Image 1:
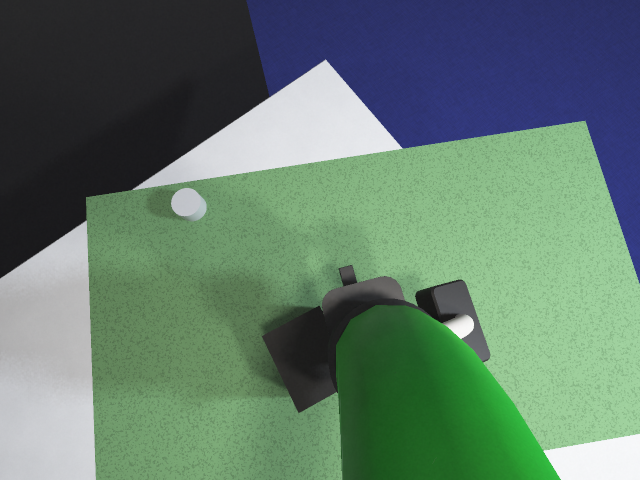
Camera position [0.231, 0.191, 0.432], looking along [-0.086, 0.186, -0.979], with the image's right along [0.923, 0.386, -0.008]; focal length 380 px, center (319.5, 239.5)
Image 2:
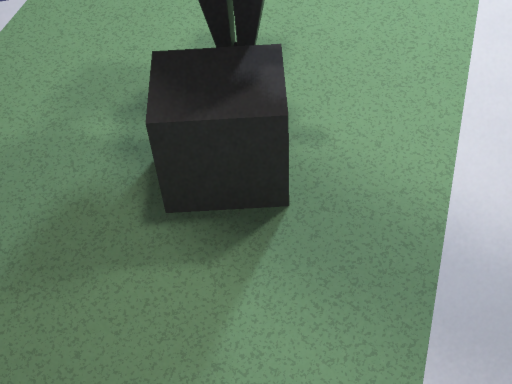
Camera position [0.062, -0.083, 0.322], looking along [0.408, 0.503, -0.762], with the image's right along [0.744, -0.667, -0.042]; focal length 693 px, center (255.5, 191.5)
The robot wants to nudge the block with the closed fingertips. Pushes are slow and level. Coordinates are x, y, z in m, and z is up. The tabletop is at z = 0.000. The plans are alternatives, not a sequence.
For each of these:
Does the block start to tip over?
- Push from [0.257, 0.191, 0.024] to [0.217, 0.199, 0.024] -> No.
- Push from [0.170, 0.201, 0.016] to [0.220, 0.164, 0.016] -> No.
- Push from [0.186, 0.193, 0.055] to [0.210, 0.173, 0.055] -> No.
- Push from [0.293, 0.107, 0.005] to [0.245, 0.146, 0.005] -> No.
